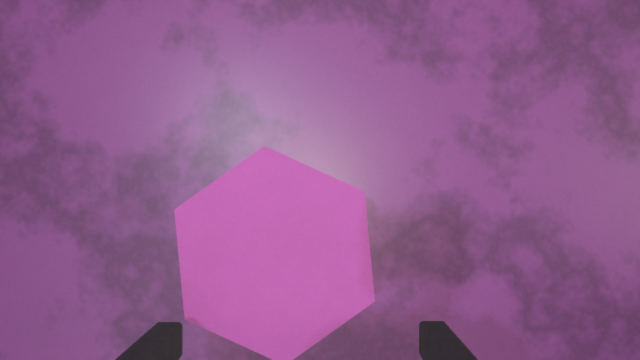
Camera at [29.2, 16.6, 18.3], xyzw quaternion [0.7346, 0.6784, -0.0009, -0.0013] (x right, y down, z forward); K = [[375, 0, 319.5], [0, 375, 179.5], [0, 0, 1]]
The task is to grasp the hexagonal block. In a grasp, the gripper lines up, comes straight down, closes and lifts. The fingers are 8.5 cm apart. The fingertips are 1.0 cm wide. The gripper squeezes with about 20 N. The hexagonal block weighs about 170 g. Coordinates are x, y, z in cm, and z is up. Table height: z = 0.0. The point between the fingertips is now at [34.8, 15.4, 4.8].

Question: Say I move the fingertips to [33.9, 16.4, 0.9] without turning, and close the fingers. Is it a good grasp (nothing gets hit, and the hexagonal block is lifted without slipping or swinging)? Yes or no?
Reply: No

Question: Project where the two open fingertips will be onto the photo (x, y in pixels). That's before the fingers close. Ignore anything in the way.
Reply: [231, 282] and [414, 281]

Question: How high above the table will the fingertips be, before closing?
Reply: 0.9 cm

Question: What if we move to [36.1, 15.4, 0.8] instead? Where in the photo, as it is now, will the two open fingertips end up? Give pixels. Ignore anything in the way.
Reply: [216, 330] and [398, 330]

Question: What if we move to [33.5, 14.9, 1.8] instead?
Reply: [192, 280] and [385, 279]

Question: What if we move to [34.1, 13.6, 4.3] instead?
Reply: [138, 318] and [366, 317]

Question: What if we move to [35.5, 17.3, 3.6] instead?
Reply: [243, 338] and [459, 338]
